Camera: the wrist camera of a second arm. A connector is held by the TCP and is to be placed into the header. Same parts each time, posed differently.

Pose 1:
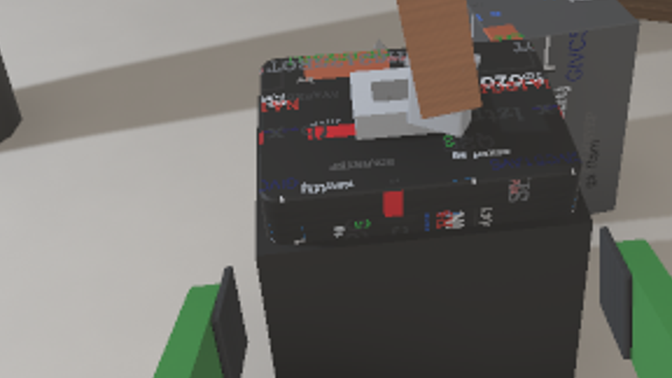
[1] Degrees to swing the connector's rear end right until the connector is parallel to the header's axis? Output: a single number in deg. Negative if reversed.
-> -2
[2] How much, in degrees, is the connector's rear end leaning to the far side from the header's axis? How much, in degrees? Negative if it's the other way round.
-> 0
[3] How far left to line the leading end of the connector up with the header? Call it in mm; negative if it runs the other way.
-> 10
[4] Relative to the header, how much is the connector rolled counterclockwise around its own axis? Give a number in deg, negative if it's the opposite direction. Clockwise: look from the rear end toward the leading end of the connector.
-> -29
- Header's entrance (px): x=400, y=89
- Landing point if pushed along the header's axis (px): x=439, y=122
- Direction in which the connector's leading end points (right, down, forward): [-0.02, 0.76, 0.65]

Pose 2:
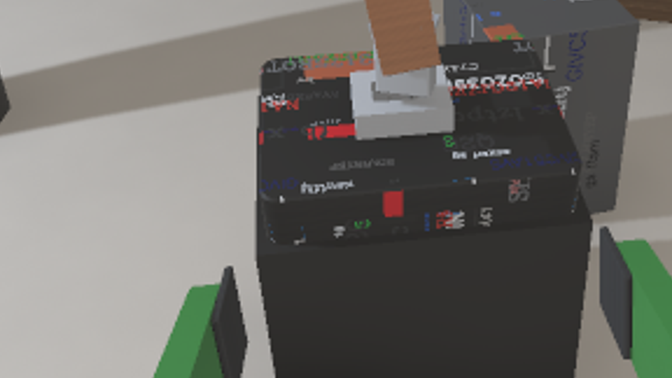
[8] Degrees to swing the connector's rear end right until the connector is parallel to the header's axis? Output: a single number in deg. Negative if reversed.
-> 1
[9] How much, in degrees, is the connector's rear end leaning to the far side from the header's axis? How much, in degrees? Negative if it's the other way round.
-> 4
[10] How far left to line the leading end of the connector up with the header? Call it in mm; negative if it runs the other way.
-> 2
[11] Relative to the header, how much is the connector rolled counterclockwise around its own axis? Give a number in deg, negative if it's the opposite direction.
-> -21
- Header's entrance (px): x=400, y=89
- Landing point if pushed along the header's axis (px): x=406, y=98
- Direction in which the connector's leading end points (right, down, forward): [0.03, 0.81, 0.59]

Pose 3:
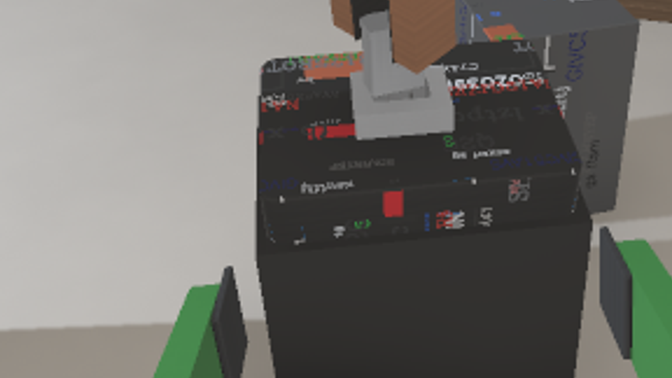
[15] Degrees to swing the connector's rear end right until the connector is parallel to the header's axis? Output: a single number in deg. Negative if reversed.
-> -2
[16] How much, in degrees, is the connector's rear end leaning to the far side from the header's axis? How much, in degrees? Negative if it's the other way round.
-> 3
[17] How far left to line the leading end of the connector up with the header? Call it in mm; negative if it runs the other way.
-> -2
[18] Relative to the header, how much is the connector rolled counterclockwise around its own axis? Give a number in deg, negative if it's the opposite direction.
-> 15
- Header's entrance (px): x=400, y=89
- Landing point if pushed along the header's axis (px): x=393, y=90
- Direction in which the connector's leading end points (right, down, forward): [-0.01, 0.80, 0.60]

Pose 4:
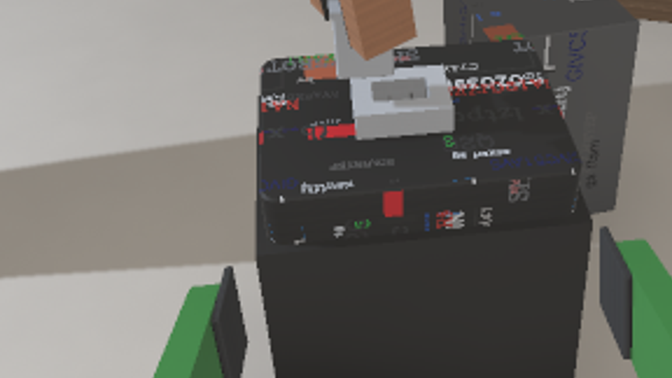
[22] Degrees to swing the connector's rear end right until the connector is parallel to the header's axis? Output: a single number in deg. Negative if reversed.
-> 0
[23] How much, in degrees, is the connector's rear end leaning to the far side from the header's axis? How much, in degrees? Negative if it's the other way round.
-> 2
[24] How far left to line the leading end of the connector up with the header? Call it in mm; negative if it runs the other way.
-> -9
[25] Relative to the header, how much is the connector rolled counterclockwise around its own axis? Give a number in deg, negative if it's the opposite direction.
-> -2
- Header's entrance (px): x=400, y=89
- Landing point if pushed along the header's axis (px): x=366, y=95
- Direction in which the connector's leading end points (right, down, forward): [0.02, 0.79, 0.62]

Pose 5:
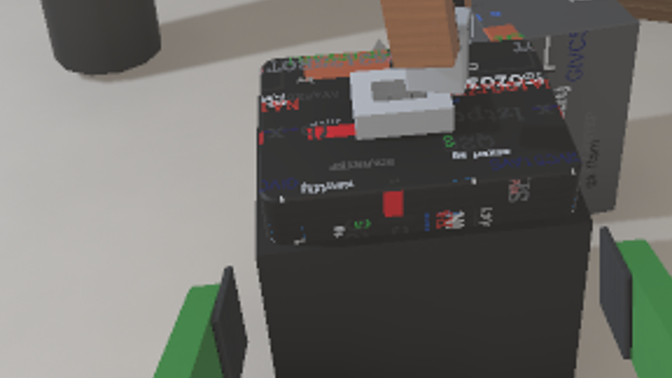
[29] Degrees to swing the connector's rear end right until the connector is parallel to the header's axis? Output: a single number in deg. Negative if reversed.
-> 3
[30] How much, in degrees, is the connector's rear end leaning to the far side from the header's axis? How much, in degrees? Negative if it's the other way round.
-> 0
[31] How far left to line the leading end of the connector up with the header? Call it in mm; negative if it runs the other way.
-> 10
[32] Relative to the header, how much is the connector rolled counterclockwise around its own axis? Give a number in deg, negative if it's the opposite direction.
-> -18
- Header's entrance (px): x=400, y=89
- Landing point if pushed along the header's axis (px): x=437, y=114
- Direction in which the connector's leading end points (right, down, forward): [0.06, 0.77, 0.64]

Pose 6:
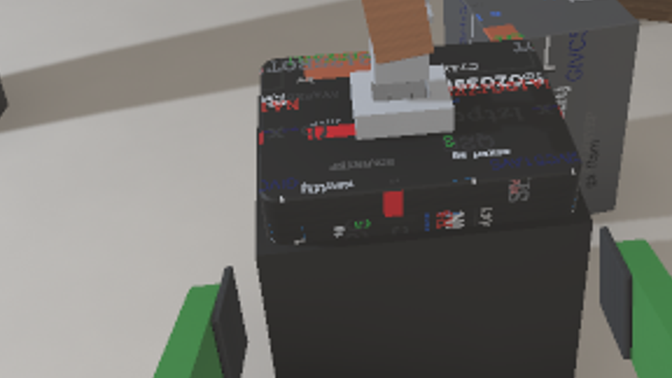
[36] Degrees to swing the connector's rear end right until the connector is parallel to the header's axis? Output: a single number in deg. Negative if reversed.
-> 0
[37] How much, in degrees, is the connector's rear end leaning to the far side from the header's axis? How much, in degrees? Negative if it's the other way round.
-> 0
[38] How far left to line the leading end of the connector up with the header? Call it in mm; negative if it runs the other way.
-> 0
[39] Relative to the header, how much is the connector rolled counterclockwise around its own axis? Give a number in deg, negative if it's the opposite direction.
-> 0
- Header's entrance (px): x=400, y=89
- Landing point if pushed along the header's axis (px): x=400, y=89
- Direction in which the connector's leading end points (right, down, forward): [0.02, 0.77, 0.64]

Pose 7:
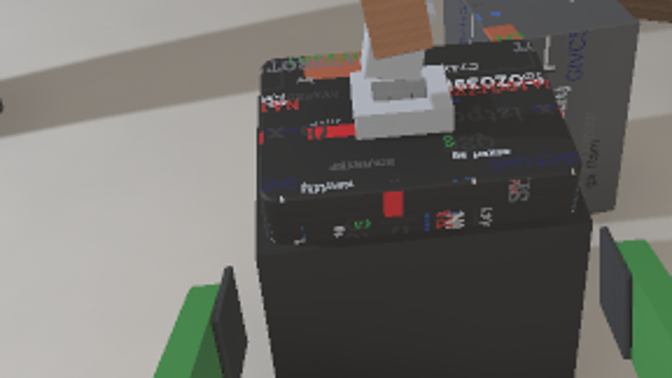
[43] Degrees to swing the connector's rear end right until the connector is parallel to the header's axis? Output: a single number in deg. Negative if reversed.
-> -9
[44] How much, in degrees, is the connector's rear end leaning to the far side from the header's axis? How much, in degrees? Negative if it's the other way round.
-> 2
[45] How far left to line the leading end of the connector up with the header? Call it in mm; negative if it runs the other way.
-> -3
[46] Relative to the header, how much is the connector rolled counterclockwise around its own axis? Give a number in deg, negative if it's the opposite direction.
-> 0
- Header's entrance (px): x=400, y=89
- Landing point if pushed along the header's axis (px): x=391, y=100
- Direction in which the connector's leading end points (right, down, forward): [-0.14, 0.79, 0.60]

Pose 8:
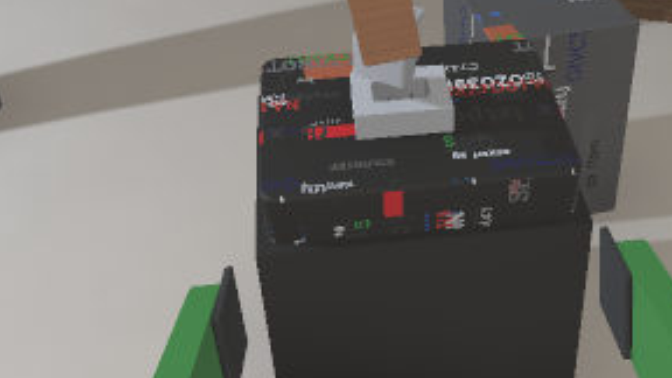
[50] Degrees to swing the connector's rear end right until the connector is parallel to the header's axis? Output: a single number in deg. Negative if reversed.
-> -5
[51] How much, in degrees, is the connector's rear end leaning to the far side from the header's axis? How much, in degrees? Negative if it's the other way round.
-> 1
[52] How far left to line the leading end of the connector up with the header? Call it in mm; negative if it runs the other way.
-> -4
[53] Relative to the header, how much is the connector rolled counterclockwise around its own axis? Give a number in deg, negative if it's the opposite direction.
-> -31
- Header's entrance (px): x=400, y=89
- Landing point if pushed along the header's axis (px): x=384, y=91
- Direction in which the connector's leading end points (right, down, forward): [-0.07, 0.77, 0.63]
